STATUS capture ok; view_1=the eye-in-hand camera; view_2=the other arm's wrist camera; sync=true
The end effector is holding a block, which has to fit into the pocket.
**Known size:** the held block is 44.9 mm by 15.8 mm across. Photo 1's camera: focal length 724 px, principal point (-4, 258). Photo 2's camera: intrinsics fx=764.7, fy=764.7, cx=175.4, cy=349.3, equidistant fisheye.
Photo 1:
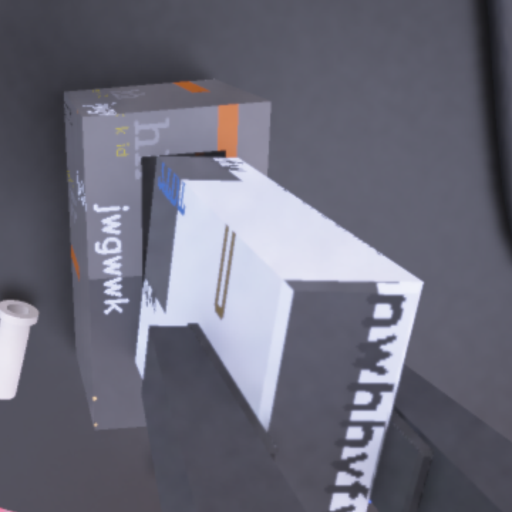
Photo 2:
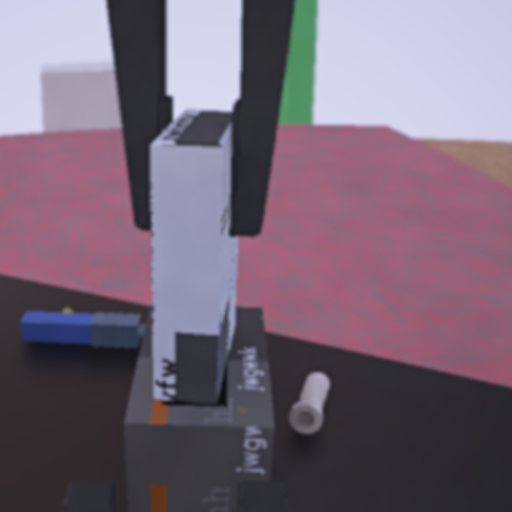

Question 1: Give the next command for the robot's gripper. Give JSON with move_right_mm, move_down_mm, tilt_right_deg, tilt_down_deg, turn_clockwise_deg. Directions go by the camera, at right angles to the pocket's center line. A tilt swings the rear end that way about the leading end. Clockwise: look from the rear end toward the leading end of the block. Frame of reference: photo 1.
{"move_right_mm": -0.1, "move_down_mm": -0.1, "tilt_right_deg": 0, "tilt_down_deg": 0, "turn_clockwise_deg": -6}
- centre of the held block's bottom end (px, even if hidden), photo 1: (183, 263)
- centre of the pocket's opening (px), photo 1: (182, 262)
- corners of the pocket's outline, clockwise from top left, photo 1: (141, 156), (226, 149), (219, 357), (143, 363)
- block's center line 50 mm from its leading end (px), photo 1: (272, 389)
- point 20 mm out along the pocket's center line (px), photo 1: (210, 301)
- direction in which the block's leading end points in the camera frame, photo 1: [-0.01, -0.35, 0.94]
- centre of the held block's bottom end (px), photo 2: (197, 362)
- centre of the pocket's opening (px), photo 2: (197, 362)
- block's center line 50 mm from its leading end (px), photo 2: (200, 184)
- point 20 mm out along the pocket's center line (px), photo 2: (198, 296)
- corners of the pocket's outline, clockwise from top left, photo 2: (173, 326), (228, 327), (227, 407), (161, 405)
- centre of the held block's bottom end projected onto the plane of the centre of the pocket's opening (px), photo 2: (197, 362)
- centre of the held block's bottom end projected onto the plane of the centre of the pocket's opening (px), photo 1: (182, 263)
